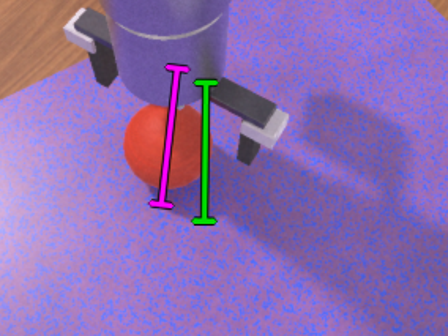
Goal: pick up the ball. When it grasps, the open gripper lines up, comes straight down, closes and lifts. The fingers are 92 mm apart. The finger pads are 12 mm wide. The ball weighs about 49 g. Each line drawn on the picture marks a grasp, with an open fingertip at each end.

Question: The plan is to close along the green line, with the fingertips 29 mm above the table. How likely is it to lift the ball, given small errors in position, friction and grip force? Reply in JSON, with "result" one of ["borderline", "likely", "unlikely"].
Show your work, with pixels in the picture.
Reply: Open fingertips: [204, 221] and [206, 82]
Way in: clear.
The fingers overlap it by 19 mm from their tips.
They meet a corner or a slope.
That's too steep for friction to hold.
Answer: {"result": "unlikely"}
